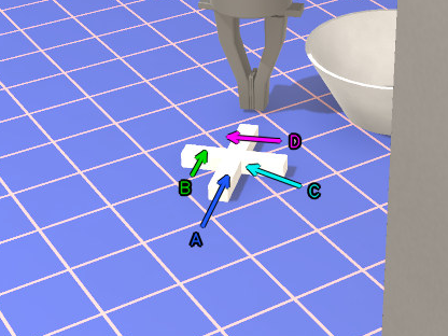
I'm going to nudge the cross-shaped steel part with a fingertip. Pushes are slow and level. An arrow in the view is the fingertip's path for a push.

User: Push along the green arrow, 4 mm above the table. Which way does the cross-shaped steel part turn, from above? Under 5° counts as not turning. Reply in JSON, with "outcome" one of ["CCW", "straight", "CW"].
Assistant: {"outcome": "CW"}
